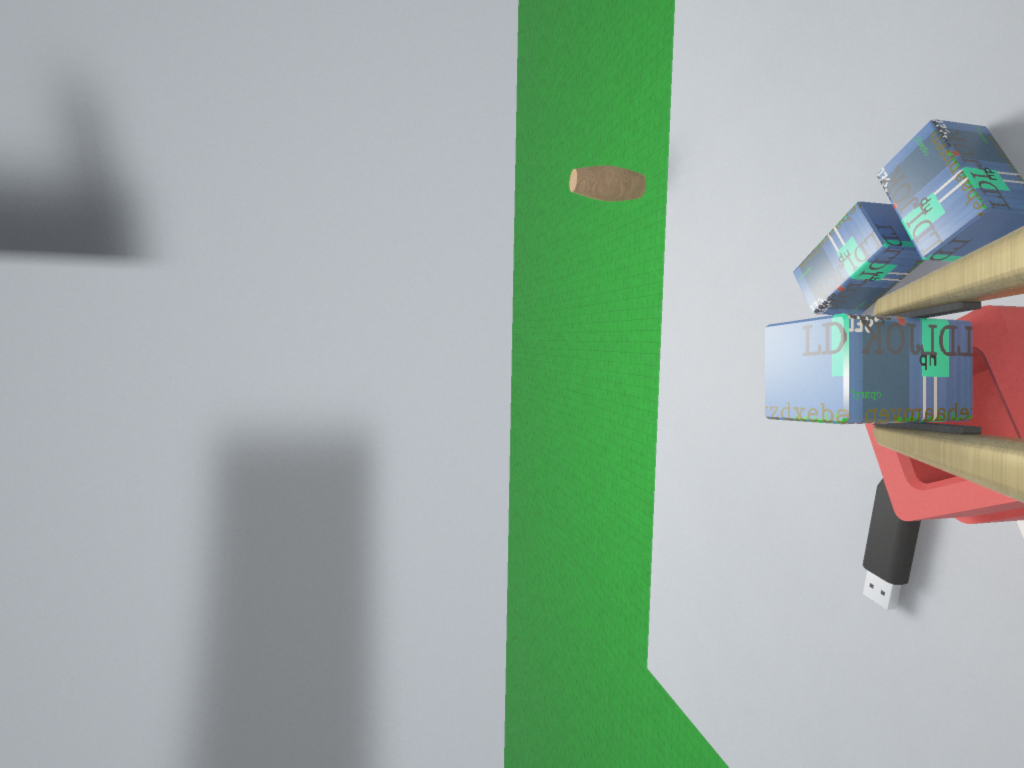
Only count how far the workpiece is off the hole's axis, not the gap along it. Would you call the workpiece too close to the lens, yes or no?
No
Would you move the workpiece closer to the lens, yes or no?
Yes
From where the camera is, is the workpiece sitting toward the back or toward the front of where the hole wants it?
back
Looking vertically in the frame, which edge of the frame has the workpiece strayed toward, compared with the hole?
The top edge
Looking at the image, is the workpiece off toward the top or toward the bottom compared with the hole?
It's off toward the top of the image.
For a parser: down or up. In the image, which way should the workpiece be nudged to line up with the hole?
down
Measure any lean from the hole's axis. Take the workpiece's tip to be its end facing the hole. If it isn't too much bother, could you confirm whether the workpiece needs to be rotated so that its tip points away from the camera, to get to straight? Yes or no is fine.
No
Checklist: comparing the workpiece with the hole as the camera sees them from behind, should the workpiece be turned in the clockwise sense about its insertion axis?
No
